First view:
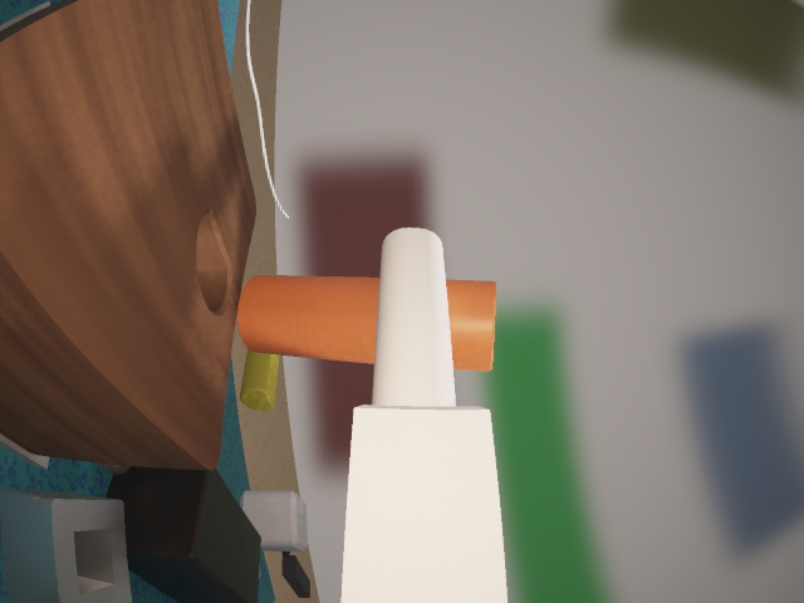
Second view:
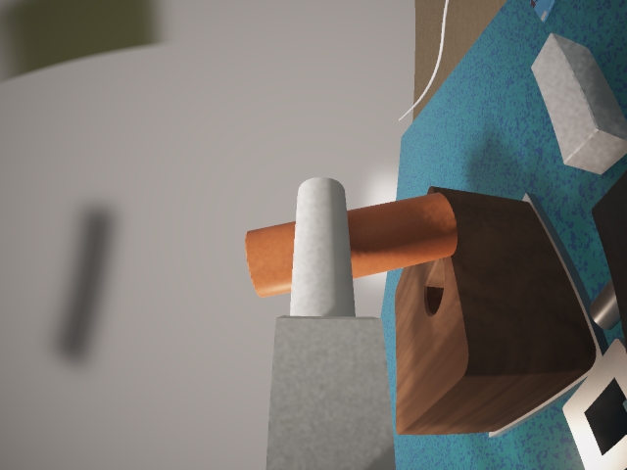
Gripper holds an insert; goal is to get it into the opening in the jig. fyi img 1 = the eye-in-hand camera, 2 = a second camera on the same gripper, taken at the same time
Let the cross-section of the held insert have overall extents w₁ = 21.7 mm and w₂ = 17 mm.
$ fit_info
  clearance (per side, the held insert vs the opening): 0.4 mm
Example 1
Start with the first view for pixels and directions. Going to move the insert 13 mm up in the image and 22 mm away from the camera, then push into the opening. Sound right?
No. That move goes the wrong way. Tilt the insert's rear end 5° up in the image and 18° away from the camera, pivoting on its tip. Turn it 4° counterclockwise, as seen from its rear end. Move the insert 13 mm up in the image and 22 mm towards the camera. Then guide it straight in.
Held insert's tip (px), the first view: [258, 313]
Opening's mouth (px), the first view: [216, 262]
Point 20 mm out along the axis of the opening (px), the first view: [301, 255]
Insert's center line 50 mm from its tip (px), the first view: [439, 323]
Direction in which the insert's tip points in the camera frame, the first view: [-0.98, -0.04, 0.21]
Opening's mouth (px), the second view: [433, 284]
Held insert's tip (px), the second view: [443, 224]
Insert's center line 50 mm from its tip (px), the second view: [295, 255]
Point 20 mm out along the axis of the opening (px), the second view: [382, 280]
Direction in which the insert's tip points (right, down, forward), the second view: [0.98, -0.20, 0.02]
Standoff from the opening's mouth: 3 mm
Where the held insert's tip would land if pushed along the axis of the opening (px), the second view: [453, 225]
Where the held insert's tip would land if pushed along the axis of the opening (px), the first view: [246, 314]
